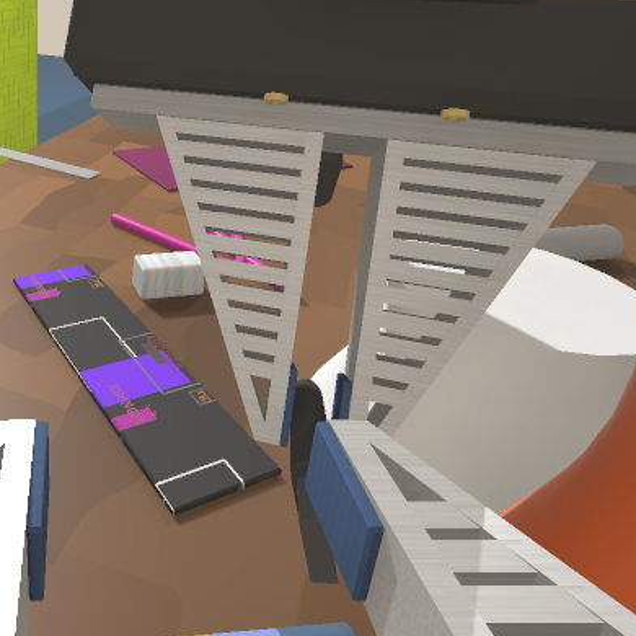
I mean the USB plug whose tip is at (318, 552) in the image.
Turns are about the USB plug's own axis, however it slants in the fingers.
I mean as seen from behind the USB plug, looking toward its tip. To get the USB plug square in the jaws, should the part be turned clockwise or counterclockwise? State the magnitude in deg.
18 deg counterclockwise
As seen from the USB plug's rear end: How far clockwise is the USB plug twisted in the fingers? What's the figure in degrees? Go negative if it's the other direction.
+18
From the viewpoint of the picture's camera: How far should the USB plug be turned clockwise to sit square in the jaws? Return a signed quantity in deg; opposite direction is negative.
+18
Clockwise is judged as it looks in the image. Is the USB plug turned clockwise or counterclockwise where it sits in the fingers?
counterclockwise
